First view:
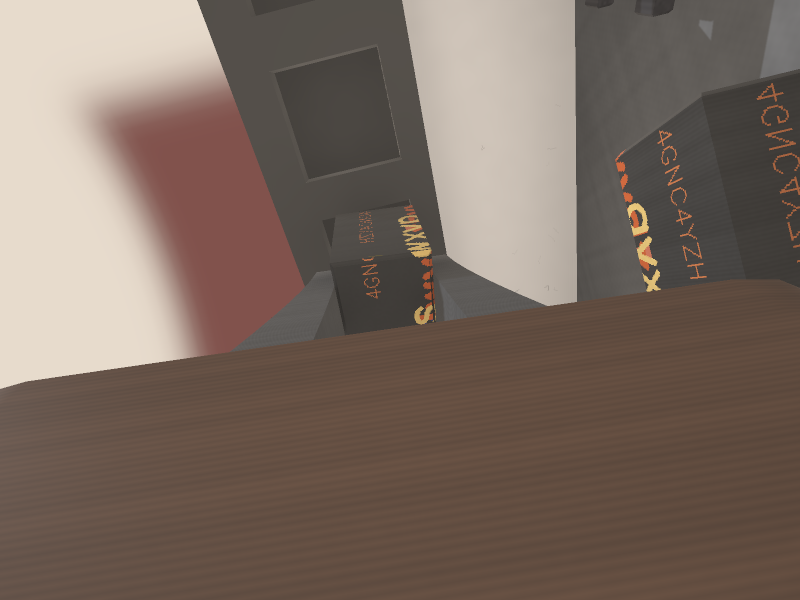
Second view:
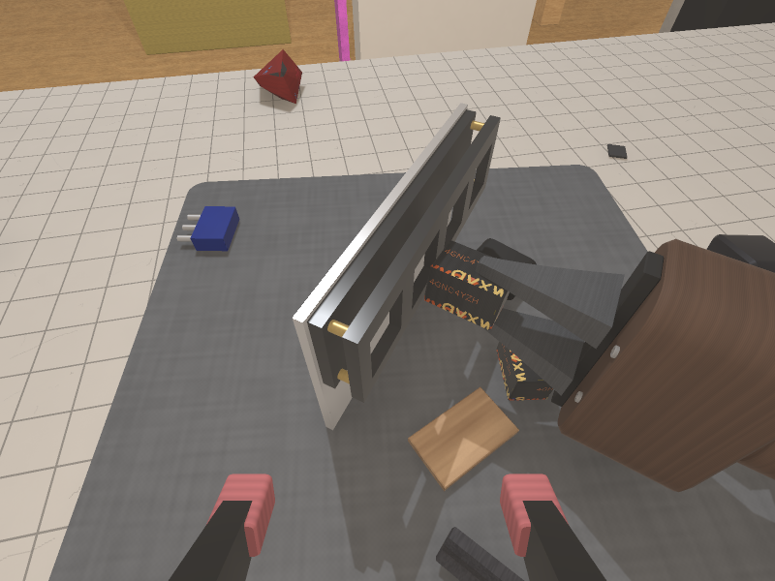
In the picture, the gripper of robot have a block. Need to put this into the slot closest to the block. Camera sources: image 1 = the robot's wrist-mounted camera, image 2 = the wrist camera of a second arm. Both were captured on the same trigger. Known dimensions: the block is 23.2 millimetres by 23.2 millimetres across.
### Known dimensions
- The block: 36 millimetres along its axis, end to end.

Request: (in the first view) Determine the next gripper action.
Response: Tilt the block's rear end 2° to the left and 3° toward the viewer, pivoting on its leading end. Roll it 6° anticlockwise, as seen from its rear end. Move the block 4.7 mm away from the viewer. Then slide it straight in.
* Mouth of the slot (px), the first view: (375, 253)
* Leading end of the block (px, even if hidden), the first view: (378, 244)
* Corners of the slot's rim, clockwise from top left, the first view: (318, 221), (409, 199), (427, 283), (344, 302)
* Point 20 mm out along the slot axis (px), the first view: (375, 278)
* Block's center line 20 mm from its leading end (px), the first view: (382, 272)
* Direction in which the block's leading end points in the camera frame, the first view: [-0.10, -0.50, 0.86]
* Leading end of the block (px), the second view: (436, 270)
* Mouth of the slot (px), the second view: (425, 270)
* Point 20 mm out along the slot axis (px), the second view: (464, 283)
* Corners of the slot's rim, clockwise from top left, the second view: (439, 228), (434, 269), (411, 309), (414, 270)
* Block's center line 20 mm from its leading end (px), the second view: (473, 286)
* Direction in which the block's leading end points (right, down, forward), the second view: [-0.87, -0.40, 0.30]
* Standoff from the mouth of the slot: 4.3 mm
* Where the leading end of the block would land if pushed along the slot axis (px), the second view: (428, 267)
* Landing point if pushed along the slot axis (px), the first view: (378, 240)
